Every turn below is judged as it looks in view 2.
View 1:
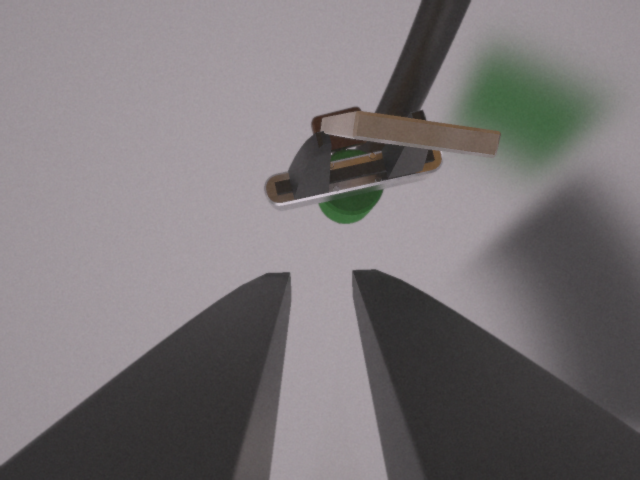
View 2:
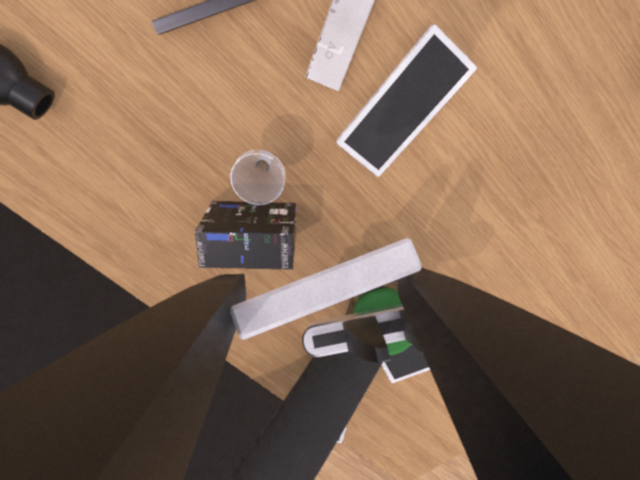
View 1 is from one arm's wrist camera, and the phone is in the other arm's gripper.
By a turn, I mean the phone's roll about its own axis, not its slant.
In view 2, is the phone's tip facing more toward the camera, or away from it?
Away

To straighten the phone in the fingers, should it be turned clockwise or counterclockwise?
Clockwise
